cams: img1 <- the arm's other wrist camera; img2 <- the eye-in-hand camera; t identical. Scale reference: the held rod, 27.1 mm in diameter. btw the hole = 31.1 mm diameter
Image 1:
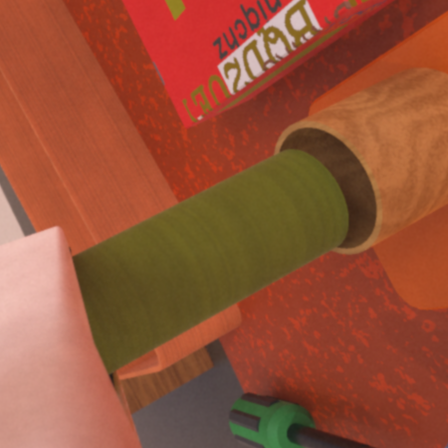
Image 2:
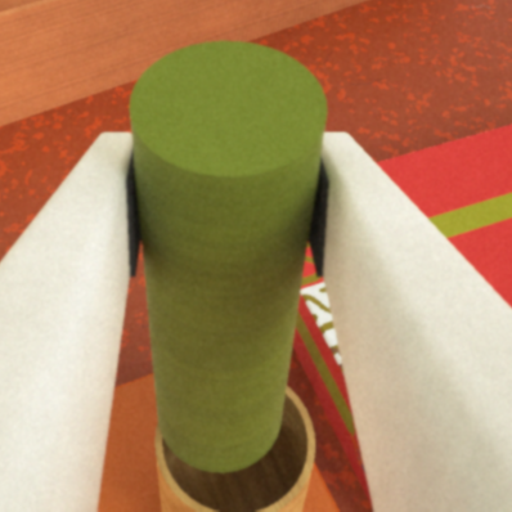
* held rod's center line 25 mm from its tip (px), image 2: [221, 351]
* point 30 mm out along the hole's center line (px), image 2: [239, 368]
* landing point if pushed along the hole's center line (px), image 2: [219, 412]
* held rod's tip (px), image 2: [219, 410]
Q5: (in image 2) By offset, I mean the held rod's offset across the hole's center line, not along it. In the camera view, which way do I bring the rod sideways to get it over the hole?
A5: To the right
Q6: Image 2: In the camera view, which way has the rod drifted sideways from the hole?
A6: To the left
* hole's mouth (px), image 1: [323, 189]
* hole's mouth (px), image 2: [235, 438]
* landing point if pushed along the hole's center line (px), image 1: [309, 198]
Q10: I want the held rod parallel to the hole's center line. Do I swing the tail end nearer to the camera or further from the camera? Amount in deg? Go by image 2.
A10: 0 degrees
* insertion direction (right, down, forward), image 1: [0.87, -0.44, 0.23]
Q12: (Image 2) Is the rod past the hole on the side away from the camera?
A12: Yes
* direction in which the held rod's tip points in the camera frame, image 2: [0.00, 0.70, 0.72]
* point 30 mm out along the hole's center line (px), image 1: [220, 243]
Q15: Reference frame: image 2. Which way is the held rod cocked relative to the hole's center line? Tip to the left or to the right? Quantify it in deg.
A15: 0 degrees
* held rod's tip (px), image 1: [305, 200]
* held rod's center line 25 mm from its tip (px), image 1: [223, 244]
